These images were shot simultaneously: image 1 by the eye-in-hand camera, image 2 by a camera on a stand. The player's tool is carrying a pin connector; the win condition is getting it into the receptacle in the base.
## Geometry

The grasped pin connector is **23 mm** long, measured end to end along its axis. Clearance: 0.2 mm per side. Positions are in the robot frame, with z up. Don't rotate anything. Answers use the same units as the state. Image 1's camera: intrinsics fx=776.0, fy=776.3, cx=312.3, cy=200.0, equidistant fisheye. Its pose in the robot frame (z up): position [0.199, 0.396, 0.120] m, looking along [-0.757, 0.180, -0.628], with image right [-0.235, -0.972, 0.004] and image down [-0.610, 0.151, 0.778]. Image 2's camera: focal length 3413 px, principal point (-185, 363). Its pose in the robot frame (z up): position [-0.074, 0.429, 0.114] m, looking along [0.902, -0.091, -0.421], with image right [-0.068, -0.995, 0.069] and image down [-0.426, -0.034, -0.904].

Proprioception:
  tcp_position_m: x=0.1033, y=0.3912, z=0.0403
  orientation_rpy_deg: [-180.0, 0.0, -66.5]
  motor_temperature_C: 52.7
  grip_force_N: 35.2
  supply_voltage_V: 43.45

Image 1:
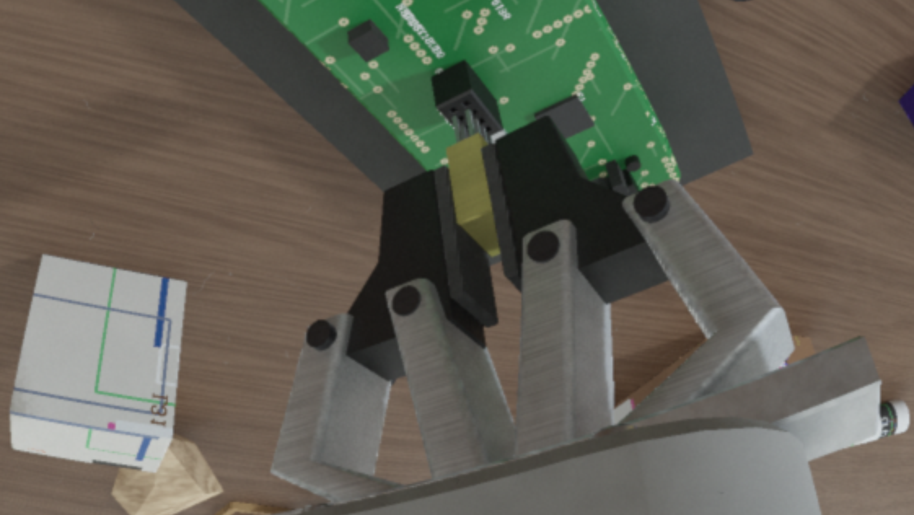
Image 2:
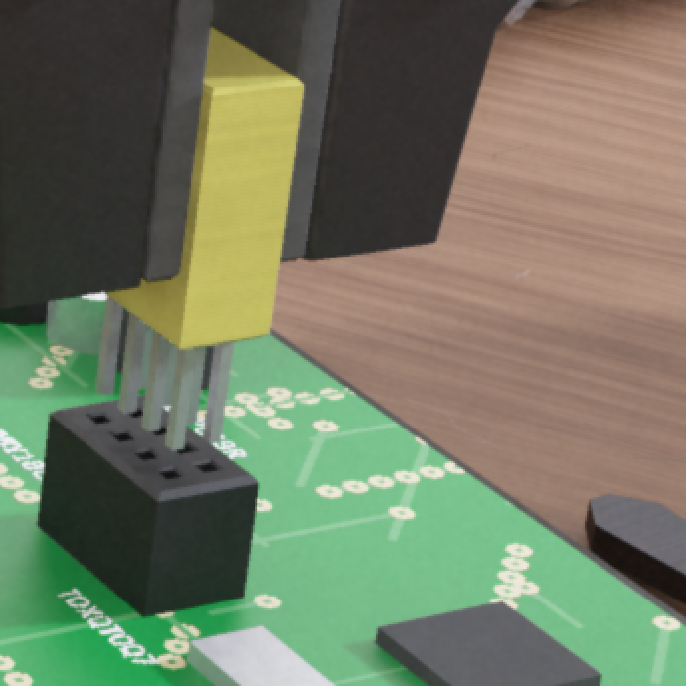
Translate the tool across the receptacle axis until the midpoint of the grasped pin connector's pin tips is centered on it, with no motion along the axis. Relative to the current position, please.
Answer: x=0.0000, y=0.0000, z=0.0000
